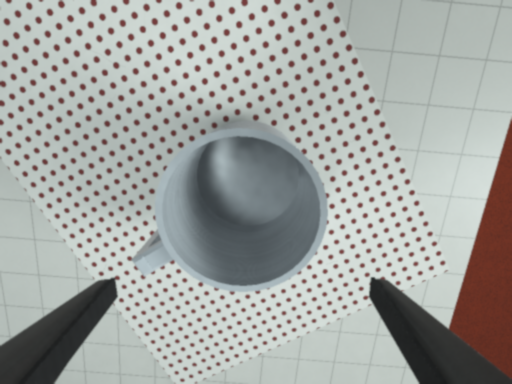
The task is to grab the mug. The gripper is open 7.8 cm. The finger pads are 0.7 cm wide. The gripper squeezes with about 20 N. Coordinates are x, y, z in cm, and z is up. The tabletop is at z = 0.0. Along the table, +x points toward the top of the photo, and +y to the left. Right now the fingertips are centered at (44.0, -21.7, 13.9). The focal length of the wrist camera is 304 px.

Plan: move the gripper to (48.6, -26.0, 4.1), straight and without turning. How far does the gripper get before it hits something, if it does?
About 8.6 cm

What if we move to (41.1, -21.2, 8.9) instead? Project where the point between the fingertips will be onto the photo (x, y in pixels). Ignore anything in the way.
(236, 282)

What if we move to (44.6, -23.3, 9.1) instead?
(281, 216)

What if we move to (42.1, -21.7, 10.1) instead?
(247, 278)

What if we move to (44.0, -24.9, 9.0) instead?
(315, 227)

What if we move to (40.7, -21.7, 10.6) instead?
(247, 310)

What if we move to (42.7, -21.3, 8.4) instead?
(239, 247)

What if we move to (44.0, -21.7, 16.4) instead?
(236, 349)

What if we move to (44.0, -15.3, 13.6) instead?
(42, 280)
